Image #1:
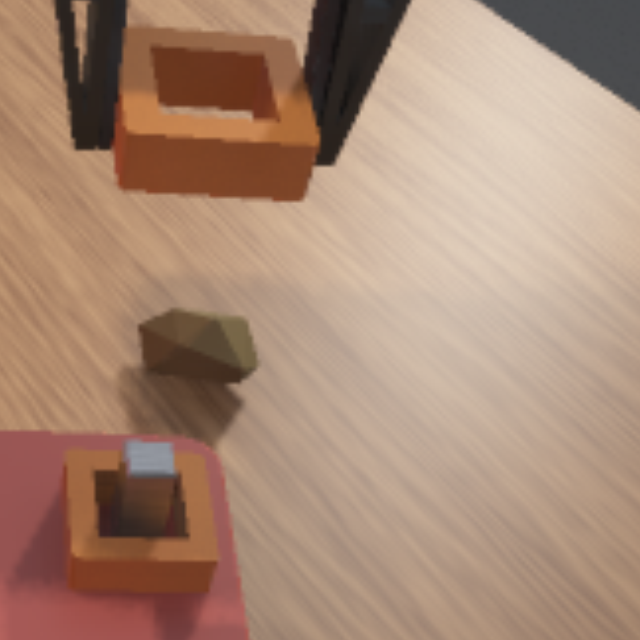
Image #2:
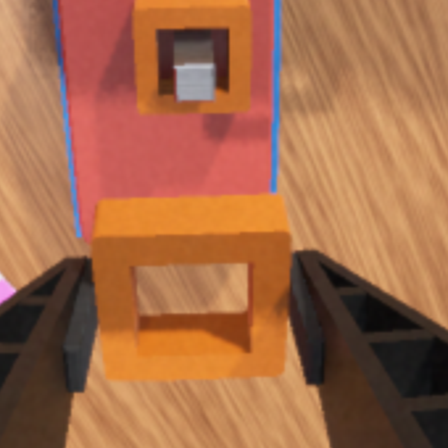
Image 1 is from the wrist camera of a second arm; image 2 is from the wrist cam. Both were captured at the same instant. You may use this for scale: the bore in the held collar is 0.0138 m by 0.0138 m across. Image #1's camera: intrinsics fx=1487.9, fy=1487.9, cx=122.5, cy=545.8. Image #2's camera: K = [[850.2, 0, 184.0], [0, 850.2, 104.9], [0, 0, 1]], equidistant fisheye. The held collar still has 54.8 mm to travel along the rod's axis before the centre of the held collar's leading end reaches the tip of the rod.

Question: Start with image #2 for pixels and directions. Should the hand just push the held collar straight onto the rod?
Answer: Yes. It's lined up and straight, so guide it straight on.

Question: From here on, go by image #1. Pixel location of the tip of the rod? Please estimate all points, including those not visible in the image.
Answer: (150, 457)

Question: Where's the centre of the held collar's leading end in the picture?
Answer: (202, 141)

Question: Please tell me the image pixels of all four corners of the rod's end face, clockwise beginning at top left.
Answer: (127, 441), (168, 442), (172, 473), (130, 471)

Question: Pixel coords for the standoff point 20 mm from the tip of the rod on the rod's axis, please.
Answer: (170, 356)

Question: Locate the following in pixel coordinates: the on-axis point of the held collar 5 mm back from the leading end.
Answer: (209, 105)

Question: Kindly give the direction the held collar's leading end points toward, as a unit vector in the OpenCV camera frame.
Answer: [-0.13, 0.64, 0.75]

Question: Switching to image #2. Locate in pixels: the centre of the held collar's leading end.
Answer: (191, 270)

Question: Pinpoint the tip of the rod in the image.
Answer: (194, 84)

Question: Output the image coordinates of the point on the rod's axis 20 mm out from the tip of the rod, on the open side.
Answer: (196, 137)

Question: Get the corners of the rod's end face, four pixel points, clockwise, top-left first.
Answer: (176, 69), (211, 68), (211, 99), (177, 100)

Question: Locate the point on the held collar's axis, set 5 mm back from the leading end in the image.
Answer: (192, 296)

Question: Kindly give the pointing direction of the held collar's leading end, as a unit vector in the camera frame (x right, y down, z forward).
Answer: [-0.01, -0.44, 0.90]

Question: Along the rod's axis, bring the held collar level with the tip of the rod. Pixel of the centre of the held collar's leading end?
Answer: (186, 84)

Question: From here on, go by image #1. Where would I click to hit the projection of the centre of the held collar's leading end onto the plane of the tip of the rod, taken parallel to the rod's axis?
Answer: (140, 456)
